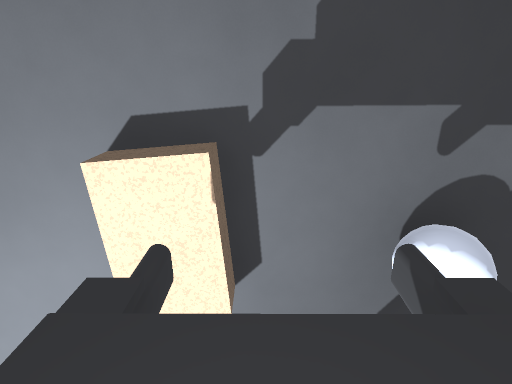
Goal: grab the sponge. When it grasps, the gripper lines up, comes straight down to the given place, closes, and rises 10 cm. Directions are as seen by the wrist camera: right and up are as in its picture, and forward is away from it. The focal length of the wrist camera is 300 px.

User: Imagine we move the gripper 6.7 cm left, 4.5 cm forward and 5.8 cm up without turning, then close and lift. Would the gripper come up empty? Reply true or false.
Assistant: false

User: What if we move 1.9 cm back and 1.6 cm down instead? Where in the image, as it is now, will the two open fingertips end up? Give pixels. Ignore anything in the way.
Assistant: [159, 317] and [414, 318]
